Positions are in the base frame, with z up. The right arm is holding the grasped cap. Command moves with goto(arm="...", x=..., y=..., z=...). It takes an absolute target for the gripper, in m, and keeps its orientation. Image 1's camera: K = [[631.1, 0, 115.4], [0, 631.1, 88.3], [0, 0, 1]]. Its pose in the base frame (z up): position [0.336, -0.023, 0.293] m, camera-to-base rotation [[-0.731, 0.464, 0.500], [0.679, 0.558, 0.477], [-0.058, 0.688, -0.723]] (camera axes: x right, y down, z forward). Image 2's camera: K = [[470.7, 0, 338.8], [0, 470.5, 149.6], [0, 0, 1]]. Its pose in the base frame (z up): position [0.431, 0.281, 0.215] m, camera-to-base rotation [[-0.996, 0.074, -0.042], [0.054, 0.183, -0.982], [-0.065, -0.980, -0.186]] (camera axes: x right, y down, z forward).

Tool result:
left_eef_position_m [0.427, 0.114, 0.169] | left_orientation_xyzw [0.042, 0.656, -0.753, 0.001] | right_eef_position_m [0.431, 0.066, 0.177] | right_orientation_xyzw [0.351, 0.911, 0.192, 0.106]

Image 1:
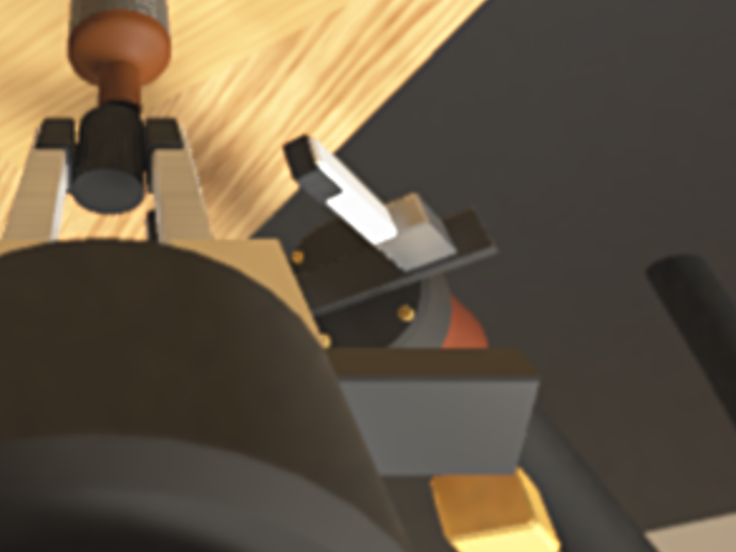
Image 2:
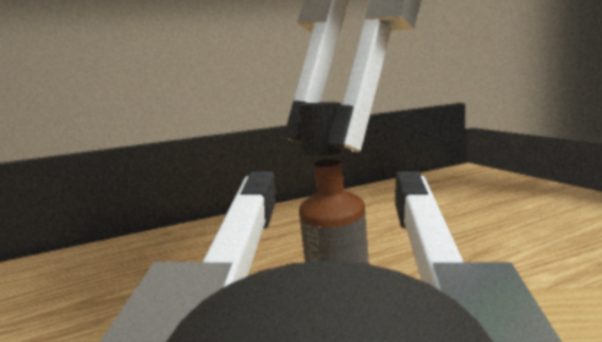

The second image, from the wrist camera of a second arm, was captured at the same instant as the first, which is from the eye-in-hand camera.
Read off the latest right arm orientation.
[0.351, 0.911, 0.192, 0.106]
